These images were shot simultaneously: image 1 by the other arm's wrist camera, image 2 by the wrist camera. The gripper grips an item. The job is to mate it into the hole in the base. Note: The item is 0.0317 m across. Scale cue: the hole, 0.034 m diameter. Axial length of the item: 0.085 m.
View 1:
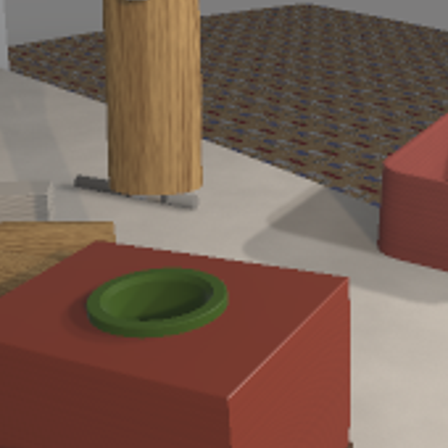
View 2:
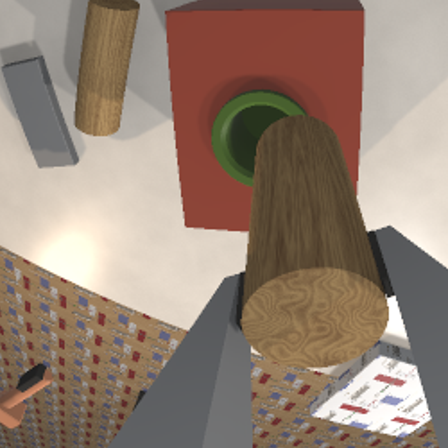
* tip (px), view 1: (155, 185)
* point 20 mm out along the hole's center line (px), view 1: (149, 239)
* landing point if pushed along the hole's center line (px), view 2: (304, 125)
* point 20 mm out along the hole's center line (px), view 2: (254, 161)
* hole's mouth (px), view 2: (262, 142)
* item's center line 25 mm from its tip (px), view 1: (153, 112)
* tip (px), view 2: (298, 155)
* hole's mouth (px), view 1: (156, 295)
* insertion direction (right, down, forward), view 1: [0.13, 0.91, 0.40]
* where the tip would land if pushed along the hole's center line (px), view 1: (165, 270)
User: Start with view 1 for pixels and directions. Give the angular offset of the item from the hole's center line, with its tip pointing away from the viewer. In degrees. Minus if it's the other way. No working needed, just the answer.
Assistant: -5.2
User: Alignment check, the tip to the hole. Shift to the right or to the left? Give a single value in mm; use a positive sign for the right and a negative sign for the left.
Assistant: -4
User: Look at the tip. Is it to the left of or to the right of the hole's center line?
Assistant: right
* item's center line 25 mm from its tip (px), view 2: (302, 188)
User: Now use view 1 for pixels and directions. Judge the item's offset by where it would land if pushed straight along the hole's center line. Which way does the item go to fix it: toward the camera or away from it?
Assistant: Toward the camera, 20 mm.
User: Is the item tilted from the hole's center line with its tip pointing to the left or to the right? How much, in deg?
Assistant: 5.1° left
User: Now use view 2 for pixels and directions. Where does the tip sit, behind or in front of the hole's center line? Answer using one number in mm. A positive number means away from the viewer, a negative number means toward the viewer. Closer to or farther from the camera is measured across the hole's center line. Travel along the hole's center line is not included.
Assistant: -14
